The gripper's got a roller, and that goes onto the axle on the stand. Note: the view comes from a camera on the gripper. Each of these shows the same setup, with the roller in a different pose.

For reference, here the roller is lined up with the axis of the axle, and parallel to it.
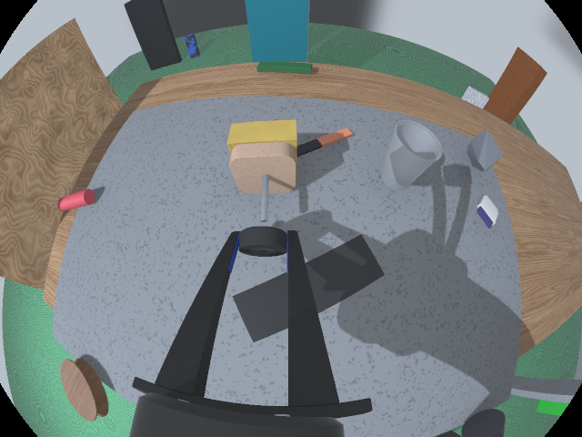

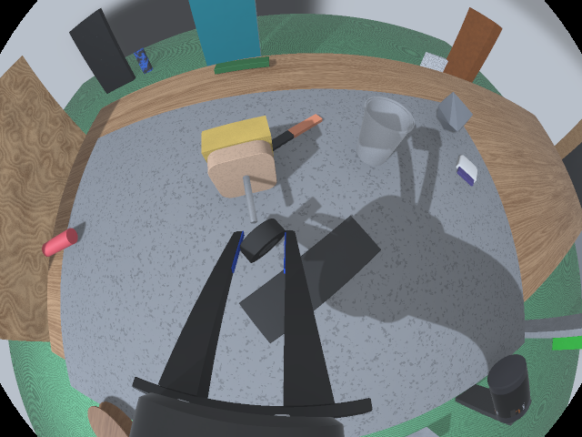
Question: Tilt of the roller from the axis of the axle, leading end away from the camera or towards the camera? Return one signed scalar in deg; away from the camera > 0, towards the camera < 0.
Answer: -2

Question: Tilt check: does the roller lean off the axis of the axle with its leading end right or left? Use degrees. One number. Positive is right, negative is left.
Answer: -29

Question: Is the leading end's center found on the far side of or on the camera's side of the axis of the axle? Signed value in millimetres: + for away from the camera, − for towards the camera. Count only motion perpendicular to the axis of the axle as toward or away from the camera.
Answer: 1.9

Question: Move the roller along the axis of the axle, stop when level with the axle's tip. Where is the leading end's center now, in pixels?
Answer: [254, 223]

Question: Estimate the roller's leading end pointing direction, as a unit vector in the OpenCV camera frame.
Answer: [-0.68, -0.71, 0.18]

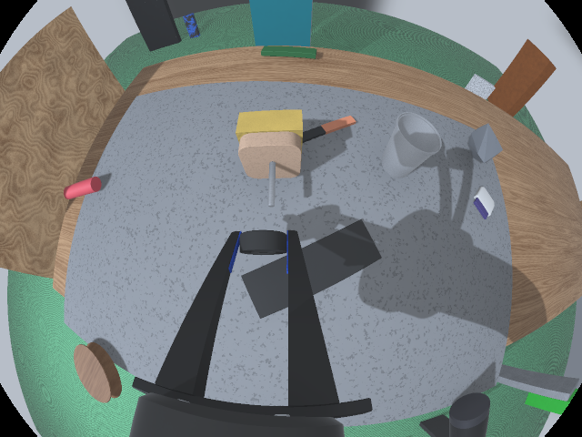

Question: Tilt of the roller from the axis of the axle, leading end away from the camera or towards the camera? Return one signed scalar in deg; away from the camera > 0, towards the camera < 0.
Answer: -1

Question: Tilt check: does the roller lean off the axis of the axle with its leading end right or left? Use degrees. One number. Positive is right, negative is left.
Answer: -1

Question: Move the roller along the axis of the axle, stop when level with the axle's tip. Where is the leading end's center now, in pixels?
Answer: [264, 202]

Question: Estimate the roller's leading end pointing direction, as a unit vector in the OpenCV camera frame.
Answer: [-0.03, -0.96, 0.27]

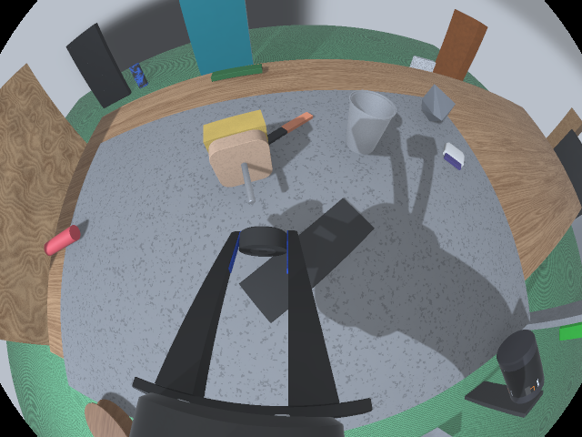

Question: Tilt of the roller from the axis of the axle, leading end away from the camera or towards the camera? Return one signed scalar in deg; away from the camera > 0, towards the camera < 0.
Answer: -2

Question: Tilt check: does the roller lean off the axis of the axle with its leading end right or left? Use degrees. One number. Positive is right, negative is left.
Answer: 15

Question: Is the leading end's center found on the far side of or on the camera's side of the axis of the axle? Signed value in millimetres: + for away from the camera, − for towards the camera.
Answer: -1.5

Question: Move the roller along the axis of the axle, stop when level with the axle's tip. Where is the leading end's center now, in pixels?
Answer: [255, 200]

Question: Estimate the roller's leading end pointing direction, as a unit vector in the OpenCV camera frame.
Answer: [-0.02, -0.92, 0.39]

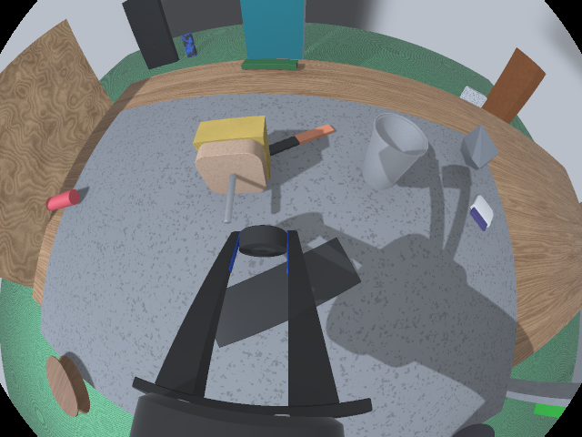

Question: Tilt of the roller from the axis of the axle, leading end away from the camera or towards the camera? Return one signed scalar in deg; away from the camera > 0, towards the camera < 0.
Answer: 2

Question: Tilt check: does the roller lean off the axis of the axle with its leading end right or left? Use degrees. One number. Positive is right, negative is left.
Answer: -1

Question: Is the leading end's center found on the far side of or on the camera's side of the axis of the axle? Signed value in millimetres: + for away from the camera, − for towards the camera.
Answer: 4.0

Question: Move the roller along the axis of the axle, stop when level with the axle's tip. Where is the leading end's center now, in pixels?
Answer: [263, 227]

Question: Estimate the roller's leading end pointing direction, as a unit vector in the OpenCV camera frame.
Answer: [-0.04, -0.90, 0.42]

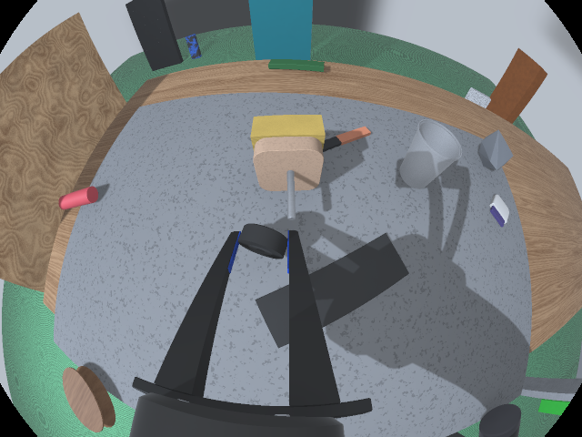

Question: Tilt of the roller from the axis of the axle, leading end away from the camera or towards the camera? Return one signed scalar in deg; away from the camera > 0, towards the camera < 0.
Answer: -1

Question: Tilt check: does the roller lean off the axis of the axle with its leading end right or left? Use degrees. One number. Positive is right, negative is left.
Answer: 18

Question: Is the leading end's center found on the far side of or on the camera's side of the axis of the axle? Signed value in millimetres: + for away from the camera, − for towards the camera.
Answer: 9.5

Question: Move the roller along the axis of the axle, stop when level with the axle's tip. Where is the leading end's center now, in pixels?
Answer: [266, 223]

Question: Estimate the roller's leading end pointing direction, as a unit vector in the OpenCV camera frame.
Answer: [0.29, -0.88, 0.38]

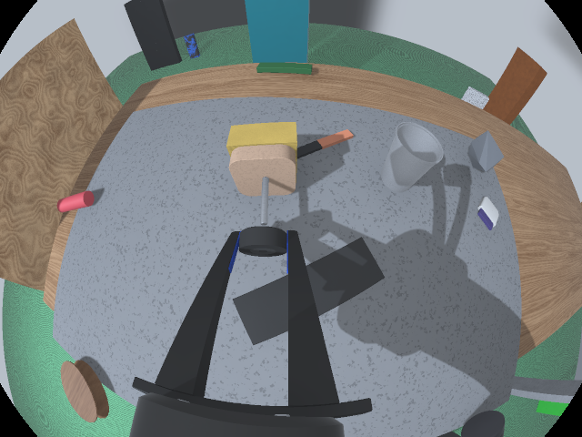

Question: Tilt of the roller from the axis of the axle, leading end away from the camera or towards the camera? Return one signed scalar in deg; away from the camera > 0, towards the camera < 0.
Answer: 0

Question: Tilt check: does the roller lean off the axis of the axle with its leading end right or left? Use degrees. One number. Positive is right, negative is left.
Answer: 0

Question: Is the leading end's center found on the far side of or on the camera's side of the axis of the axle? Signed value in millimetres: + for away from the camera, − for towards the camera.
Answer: 0.0

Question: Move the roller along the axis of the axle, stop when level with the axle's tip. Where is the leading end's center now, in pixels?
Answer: [263, 224]

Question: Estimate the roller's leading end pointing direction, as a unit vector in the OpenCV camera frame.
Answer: [-0.02, -0.92, 0.39]

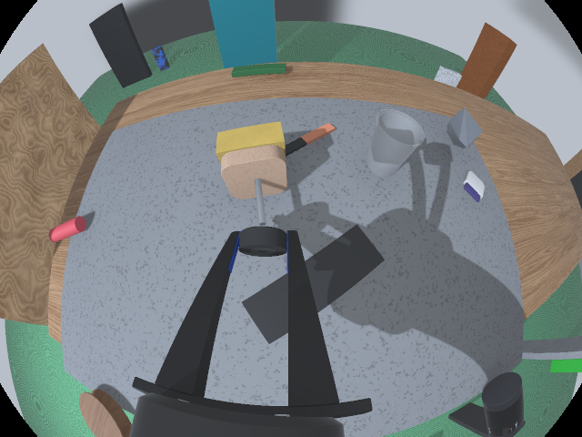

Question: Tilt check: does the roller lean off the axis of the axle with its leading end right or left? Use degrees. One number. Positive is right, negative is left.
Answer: 8

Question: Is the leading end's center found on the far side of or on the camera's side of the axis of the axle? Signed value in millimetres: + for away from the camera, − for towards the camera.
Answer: -3.4

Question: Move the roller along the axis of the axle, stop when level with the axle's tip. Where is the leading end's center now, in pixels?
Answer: [262, 222]

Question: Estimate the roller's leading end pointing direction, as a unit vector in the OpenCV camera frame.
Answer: [-0.02, -0.92, 0.39]
